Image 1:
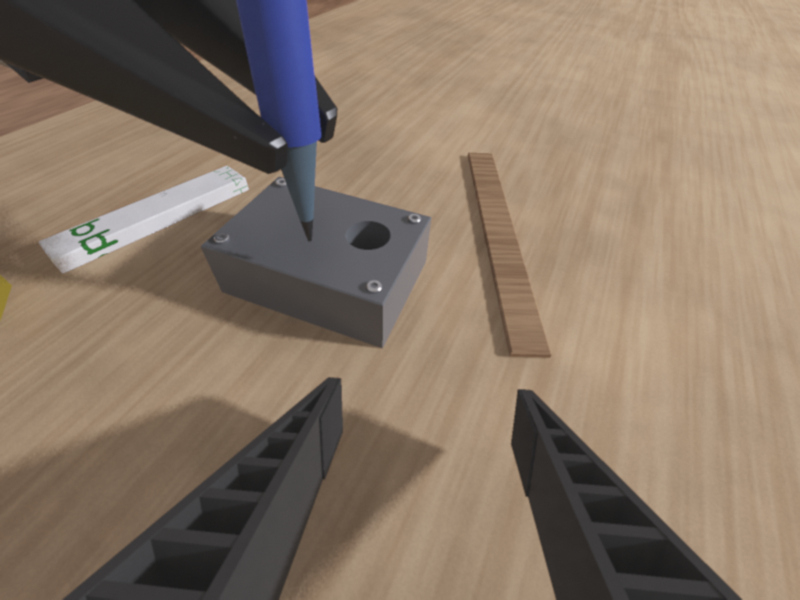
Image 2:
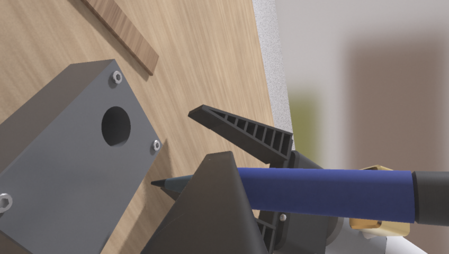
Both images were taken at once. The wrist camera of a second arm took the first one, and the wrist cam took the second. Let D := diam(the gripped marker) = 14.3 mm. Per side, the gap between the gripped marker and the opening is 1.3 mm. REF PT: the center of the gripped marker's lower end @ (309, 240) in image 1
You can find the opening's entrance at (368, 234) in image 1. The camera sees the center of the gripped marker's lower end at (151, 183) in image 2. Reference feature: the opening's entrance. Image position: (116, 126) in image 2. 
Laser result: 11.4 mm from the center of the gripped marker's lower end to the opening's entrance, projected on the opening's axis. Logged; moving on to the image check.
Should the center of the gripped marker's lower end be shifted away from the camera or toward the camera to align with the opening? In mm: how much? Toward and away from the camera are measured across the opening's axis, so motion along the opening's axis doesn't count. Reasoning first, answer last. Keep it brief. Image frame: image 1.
Image 1: leading end at (309, 240), opening at (368, 234)
Image 2: leading end at (151, 183), opening at (116, 126)
Let g be the gap along the axis, d the offset away from image 1's camera, and s the offset to the right in image 1
s ≈ -20.3 mm
In image 1 it looks -1.4 mm out along the axis: 0.77 g + 0.64 d + 0.06 s = -1.4
In image 2 it looks 13.5 mm out along the axis: 0.75 g - 0.64 d + 0.2 s = 13.5
Solving: g = 11.4 mm, d = -14.0 mm
So: away, 14.0 mm
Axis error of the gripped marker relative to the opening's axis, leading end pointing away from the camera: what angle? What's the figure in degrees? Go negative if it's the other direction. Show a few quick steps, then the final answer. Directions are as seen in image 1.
Leading end at (309, 240)
50 mm back along its center line: (281, 62)
If it were straight, that would be at (278, 68)
The difference has a component of 7.2 px away from the camera
At about 1.58 px/mm, that's 7.2 / 1.58 = 4.6 mm
Its back end leans asin(4.6 / 50) = 5° that way, so its leading end points toward the camera
So: -5
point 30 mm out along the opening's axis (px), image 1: (366, 161)
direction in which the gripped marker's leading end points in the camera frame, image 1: [-0.04, 0.72, 0.70]
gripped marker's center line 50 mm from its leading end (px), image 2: (265, 189)
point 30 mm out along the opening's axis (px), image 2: (180, 126)
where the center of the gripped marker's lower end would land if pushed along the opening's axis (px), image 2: (129, 181)
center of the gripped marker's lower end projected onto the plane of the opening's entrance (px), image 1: (314, 265)
